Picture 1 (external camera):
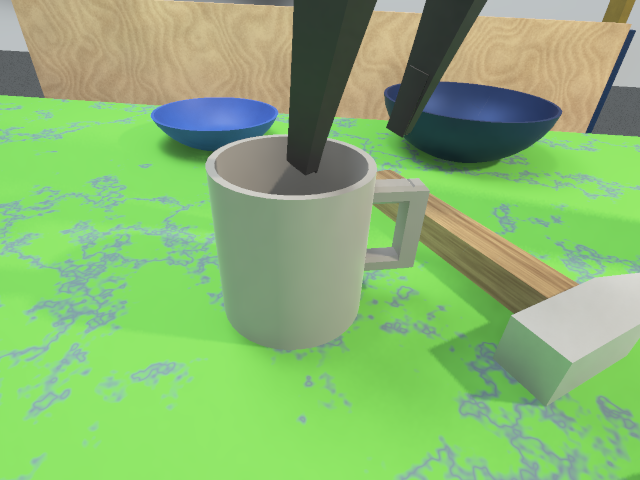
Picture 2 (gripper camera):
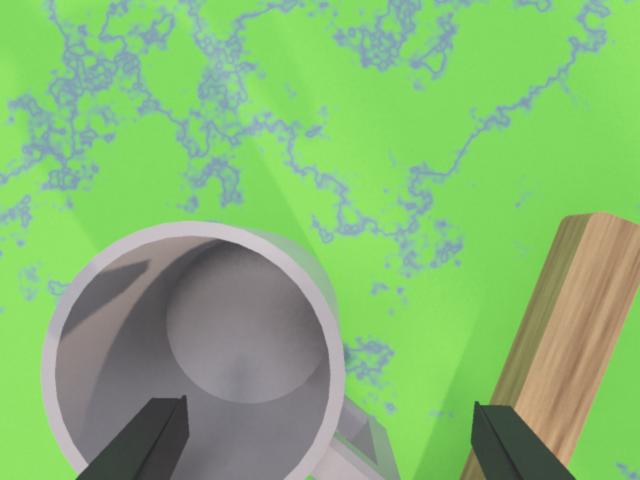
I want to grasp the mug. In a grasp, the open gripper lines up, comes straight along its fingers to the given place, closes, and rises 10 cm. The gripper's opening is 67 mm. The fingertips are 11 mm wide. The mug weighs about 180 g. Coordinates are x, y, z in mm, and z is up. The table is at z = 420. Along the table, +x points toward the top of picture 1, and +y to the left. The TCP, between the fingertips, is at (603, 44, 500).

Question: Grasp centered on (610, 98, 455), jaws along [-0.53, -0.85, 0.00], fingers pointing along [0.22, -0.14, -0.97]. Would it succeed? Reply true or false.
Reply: true
